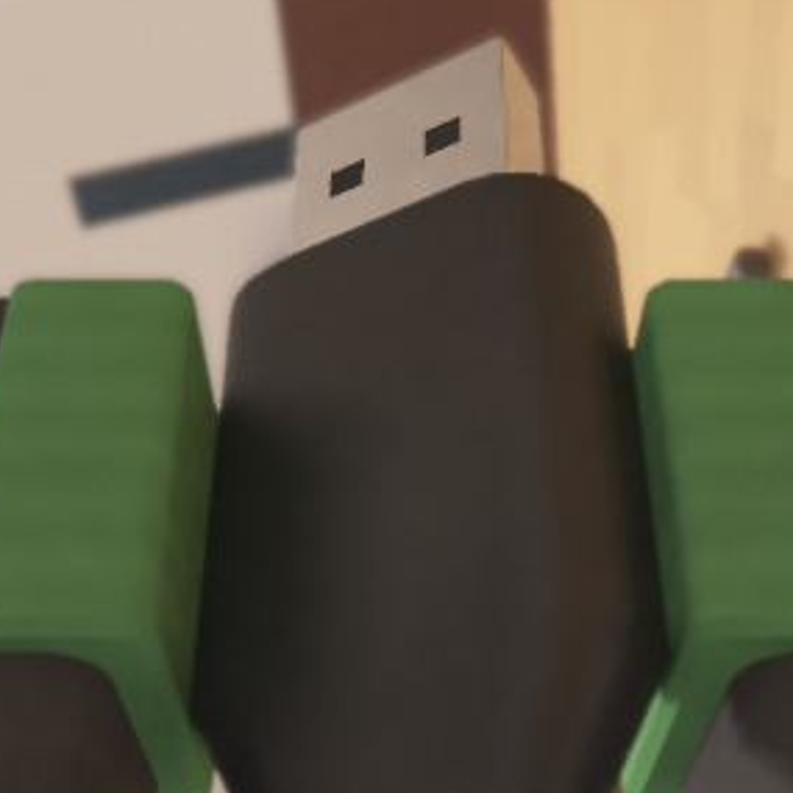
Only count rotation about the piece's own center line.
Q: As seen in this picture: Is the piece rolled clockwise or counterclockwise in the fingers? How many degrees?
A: Counterclockwise, 29°

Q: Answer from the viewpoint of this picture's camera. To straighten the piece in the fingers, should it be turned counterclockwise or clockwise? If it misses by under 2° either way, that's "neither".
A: Clockwise
